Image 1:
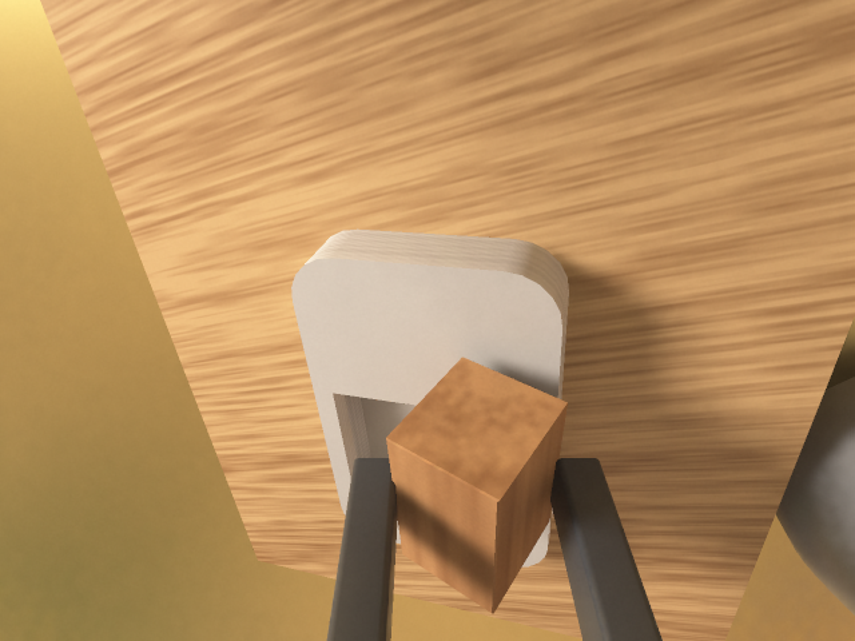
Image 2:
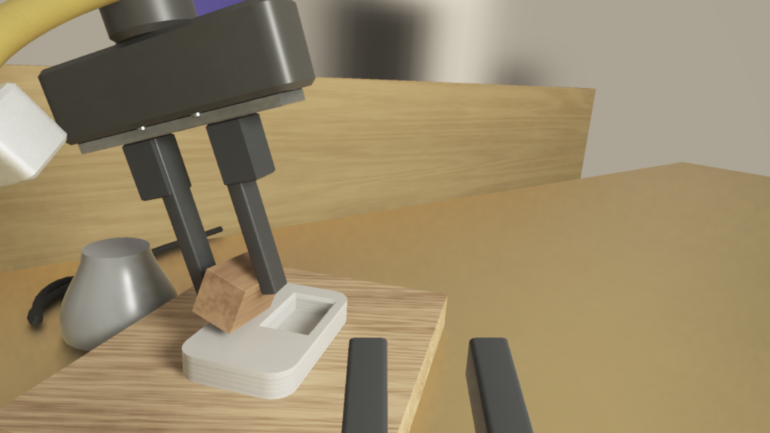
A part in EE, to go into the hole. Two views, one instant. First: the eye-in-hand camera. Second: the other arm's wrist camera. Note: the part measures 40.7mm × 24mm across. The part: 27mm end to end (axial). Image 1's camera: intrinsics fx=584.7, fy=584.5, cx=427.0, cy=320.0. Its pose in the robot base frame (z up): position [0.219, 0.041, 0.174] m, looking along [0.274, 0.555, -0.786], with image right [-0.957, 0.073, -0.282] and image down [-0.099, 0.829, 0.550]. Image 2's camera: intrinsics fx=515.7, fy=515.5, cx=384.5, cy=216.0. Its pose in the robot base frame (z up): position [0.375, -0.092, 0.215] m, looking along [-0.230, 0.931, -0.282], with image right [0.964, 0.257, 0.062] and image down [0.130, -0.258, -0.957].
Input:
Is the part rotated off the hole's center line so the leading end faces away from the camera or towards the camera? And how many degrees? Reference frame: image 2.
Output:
away, 6°
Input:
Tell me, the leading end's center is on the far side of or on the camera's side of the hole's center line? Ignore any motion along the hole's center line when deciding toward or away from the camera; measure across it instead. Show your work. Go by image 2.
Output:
Image 2: leading end at (233, 309), hole at (300, 312)
Image 1: leading end at (509, 442), hole at (396, 465)
Let g be the gap along the axis, d the offset away from image 2's camera, and s the offset to the right in image 2
s ≈ -37.3 mm
In image 2 it looks 1.8 mm out along the axis: 0.89 g + 0.45 d + 0.03 s = 1.8
In image 1 it looks 21.1 mm across the axis (right is positive): 0.75 d - 0.66 s = 21.1
Solving: g = 5.7 mm, d = -4.7 mm
Final answer: camera's side
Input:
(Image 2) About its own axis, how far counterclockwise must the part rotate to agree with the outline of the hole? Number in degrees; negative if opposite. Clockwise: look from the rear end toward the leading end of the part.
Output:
4
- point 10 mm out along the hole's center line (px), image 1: (383, 495)
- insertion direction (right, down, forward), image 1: [0.28, -0.55, 0.79]
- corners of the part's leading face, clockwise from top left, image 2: (191, 311), (236, 288), (269, 307), (229, 334)
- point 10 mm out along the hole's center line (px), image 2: (301, 296)
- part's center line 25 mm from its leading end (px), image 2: (247, 271)
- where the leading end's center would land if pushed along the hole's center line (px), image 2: (233, 318)
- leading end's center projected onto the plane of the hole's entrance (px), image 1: (513, 425)
